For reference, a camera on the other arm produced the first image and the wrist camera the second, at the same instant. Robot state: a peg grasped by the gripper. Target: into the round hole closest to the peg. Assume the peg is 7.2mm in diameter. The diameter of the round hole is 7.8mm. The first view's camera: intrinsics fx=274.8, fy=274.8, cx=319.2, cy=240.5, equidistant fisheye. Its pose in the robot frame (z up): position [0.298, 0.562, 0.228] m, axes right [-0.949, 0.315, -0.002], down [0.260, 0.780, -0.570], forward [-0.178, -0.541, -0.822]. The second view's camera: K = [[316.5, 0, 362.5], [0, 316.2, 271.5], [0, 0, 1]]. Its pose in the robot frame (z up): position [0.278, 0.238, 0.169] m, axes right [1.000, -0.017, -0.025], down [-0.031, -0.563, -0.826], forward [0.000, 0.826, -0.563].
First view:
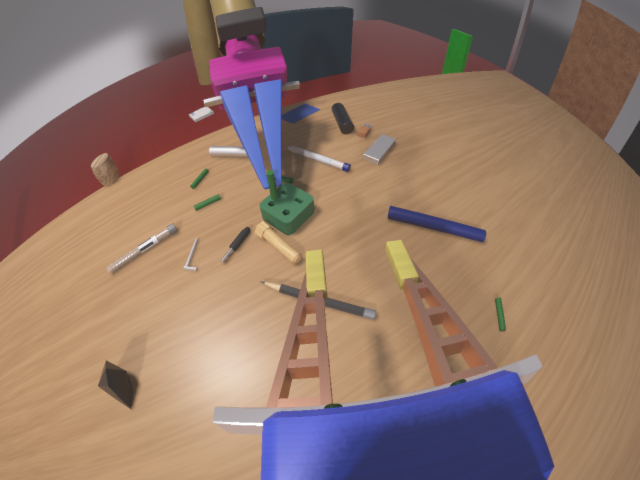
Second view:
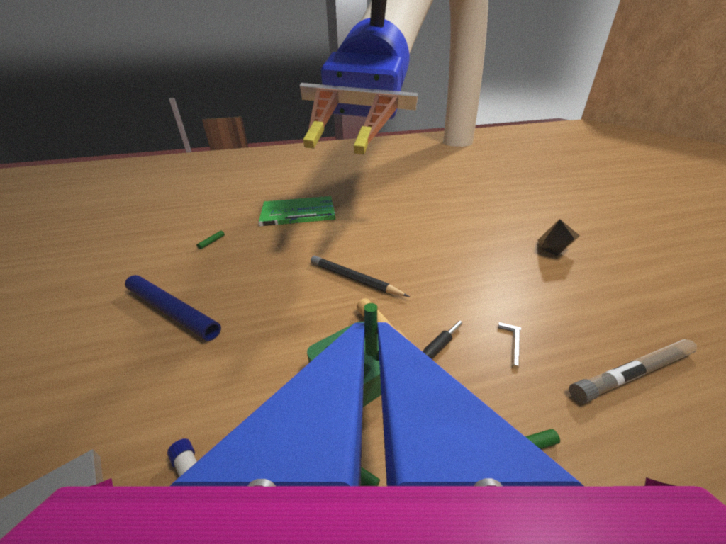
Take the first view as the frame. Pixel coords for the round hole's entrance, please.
[271, 203]

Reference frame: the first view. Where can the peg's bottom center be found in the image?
[274, 197]

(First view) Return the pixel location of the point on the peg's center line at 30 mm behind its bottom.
[270, 175]

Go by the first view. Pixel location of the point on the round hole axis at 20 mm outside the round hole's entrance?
[269, 189]

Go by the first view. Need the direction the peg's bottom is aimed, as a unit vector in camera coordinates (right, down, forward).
[0.00, 0.57, 0.82]

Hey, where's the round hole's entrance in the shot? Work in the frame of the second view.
[378, 355]

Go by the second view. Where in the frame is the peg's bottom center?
[371, 351]

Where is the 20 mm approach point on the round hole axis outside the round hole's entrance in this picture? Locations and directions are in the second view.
[378, 331]

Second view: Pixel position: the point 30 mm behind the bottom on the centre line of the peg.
[370, 312]

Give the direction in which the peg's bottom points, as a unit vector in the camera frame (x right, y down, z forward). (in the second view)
[0.03, 0.83, 0.56]

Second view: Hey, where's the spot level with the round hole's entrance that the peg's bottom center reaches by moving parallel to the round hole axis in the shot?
[371, 358]

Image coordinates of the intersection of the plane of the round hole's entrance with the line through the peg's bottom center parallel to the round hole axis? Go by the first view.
[275, 201]

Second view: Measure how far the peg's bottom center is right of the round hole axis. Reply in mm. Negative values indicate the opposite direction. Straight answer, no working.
-4.0

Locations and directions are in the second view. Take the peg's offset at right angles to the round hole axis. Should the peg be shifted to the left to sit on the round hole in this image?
No

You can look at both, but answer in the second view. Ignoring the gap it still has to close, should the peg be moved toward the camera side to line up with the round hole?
No
